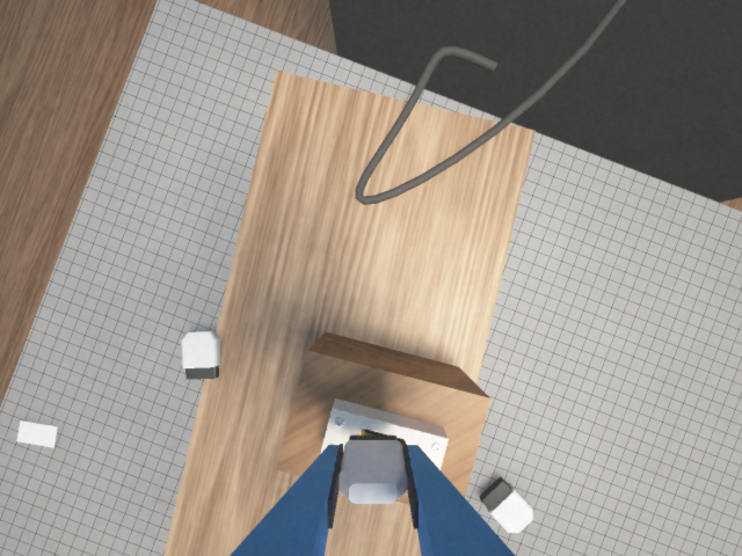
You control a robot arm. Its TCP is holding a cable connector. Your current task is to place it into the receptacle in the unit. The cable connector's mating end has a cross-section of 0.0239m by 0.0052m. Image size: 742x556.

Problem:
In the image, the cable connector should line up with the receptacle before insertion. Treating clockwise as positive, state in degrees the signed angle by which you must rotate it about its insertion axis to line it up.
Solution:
+15°
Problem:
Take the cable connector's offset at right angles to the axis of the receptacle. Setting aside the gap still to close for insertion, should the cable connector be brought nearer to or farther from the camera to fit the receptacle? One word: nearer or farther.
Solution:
farther
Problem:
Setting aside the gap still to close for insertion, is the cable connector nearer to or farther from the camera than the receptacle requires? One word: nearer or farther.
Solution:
nearer
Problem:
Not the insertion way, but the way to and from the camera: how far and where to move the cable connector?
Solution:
5 mm farther from the camera
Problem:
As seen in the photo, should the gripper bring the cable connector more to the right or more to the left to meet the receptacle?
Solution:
It should bring it more to the right.
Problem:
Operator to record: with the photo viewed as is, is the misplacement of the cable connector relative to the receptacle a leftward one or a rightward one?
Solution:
Leftward
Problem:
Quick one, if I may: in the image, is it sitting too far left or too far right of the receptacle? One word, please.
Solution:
left
